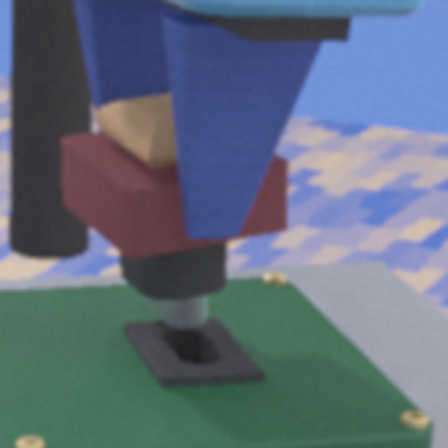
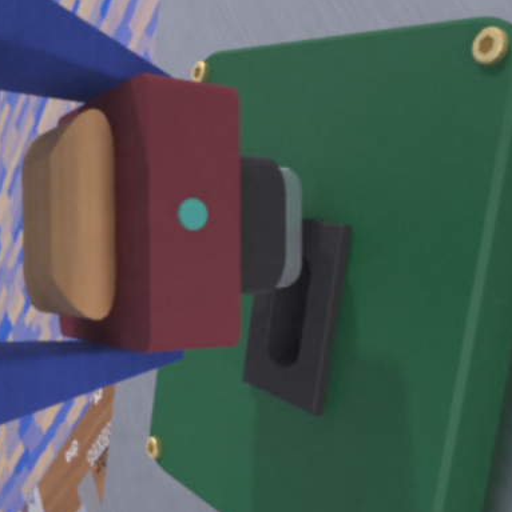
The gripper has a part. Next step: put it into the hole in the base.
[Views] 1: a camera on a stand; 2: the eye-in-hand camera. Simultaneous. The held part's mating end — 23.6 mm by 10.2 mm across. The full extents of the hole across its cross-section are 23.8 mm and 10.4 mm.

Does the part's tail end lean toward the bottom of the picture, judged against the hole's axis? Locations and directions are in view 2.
yes
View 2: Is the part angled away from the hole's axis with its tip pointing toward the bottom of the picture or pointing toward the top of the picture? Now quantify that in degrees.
up, 3°
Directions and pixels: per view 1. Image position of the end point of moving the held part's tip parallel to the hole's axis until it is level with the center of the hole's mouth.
x=172, y=322
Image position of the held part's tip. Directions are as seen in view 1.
x=173, y=309
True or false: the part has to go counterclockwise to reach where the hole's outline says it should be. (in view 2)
False.
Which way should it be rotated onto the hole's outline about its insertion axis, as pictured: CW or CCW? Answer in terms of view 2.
CW
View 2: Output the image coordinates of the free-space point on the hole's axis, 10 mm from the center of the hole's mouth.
x=248, y=308
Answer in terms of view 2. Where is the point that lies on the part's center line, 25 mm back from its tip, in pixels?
x=175, y=224
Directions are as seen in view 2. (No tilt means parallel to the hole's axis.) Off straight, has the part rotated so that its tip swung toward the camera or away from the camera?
Toward the camera
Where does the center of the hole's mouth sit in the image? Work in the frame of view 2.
x=287, y=309
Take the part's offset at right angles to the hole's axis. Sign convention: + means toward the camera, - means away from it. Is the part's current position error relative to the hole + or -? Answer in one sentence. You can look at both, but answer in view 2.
The error is +.
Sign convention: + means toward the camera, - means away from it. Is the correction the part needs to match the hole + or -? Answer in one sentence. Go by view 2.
The correction is -.
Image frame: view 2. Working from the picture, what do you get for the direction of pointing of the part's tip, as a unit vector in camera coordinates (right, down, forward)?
[0.84, -0.02, 0.55]
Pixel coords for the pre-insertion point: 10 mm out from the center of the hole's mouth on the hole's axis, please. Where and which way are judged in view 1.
x=193, y=305
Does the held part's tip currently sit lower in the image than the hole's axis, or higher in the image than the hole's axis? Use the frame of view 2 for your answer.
higher
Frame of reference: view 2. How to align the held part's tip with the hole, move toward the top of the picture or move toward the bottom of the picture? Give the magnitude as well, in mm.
down, 16.5 mm
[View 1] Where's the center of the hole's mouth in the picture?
x=191, y=345
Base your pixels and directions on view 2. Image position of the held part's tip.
x=286, y=228
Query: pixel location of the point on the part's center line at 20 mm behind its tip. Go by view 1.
x=172, y=231
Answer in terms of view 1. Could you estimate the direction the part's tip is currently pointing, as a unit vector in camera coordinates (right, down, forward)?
[0.03, 0.88, 0.48]
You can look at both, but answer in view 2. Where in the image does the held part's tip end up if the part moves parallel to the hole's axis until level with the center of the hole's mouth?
x=298, y=229
